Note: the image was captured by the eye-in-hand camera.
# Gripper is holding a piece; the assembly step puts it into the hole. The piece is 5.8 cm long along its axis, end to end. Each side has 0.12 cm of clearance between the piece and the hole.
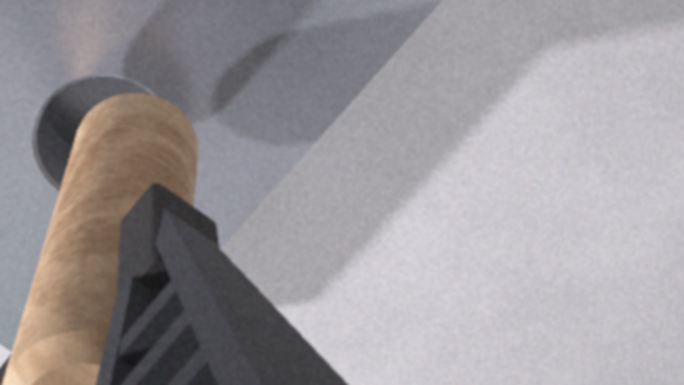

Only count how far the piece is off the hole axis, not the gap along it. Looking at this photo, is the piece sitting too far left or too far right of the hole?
It's sitting too far right.
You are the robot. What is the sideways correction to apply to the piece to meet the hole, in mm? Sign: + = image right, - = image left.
-4.5 mm
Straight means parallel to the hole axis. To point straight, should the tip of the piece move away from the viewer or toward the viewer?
away
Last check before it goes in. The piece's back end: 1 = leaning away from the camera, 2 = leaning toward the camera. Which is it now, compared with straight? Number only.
1
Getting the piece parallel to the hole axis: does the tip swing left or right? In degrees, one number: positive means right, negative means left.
-5
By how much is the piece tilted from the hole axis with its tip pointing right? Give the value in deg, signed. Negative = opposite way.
5
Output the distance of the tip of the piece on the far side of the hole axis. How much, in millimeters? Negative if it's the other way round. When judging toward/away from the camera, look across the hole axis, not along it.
-3.0
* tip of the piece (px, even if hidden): (138, 143)
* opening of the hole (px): (103, 140)
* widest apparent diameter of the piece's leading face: 91 px
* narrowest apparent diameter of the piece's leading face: 81 px
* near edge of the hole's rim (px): (105, 77)
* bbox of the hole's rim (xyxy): [36, 77, 170, 201]
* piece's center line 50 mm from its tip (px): (95, 369)
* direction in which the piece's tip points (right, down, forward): [-0.02, -0.36, 0.93]
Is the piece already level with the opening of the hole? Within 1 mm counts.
no
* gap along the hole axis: 8.1 mm
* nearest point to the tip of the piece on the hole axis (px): (102, 164)
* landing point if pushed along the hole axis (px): (138, 120)
